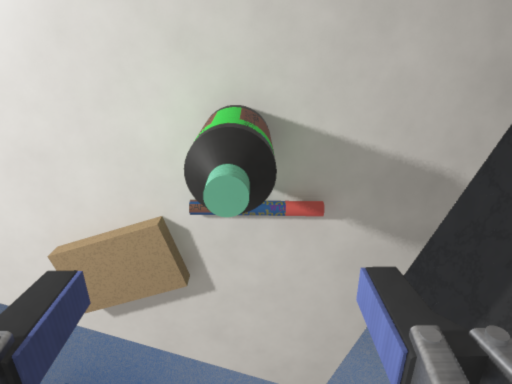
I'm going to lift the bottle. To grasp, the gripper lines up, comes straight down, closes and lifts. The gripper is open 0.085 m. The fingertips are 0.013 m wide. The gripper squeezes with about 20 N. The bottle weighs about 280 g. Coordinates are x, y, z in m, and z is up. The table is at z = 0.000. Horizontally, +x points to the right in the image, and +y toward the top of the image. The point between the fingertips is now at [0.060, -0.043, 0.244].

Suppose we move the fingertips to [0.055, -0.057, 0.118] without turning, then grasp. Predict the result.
It's held firmly, and lifts cleanly.
